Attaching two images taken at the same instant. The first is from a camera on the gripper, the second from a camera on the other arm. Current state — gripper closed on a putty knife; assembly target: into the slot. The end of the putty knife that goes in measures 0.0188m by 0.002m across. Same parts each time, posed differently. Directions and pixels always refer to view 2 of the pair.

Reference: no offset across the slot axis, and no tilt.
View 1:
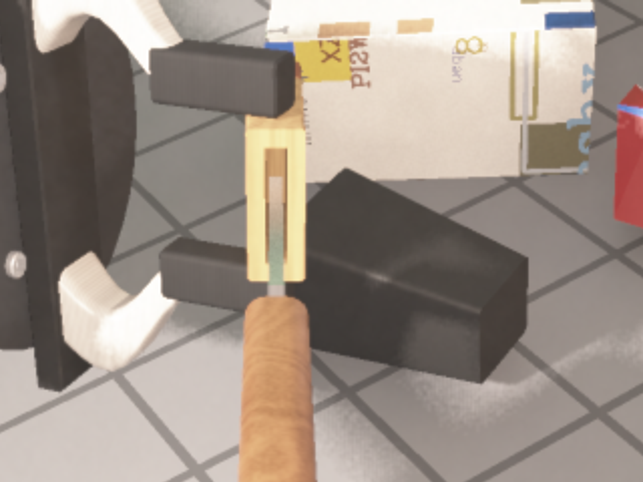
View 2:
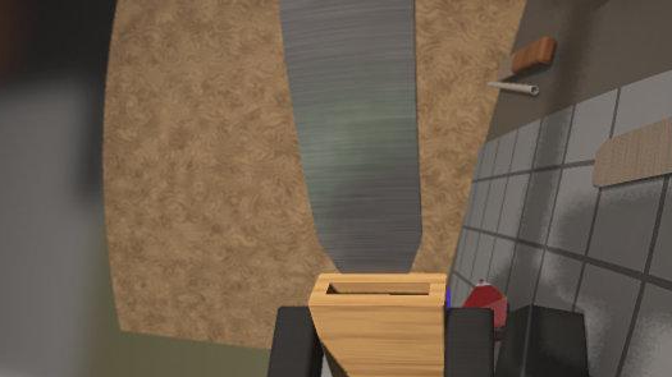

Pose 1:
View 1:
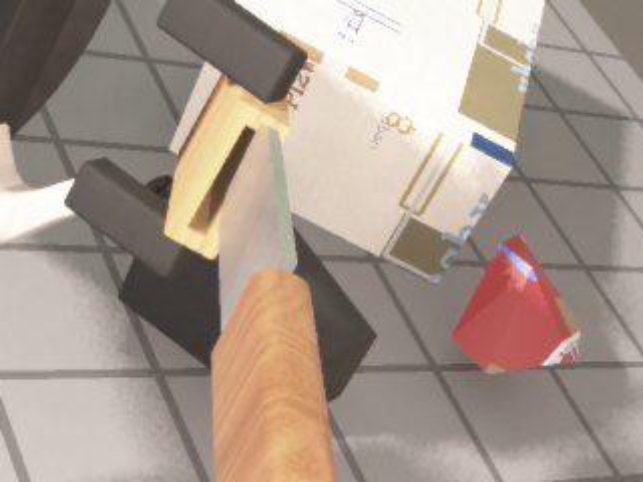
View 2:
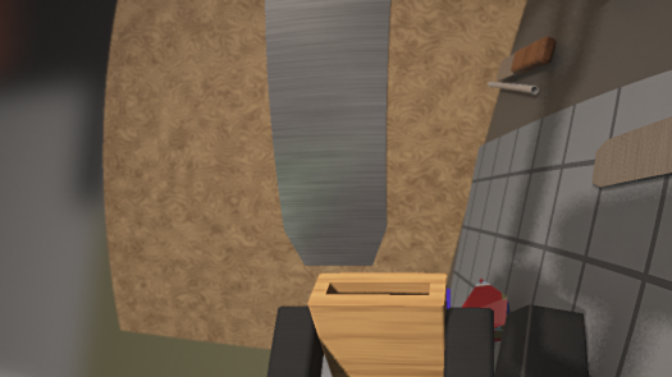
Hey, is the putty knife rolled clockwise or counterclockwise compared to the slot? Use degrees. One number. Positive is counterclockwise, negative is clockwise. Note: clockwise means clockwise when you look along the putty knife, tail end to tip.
4.5
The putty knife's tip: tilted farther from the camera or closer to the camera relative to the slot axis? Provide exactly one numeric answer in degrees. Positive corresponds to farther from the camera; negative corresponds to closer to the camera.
-3.9
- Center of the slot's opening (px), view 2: (377, 288)

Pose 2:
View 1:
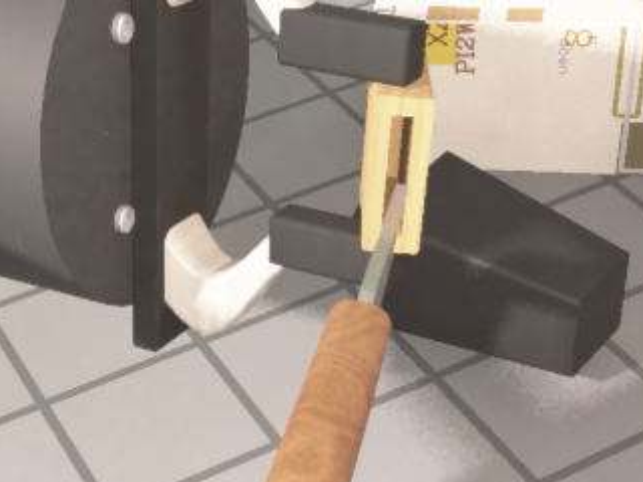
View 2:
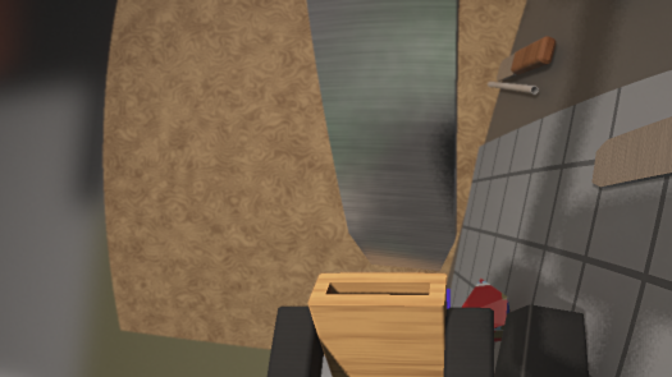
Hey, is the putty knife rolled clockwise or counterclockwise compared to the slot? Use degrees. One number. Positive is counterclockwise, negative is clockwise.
-7.2
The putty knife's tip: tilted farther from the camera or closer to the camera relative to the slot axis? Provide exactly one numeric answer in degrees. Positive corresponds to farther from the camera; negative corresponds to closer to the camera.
7.7
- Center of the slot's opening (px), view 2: (377, 288)
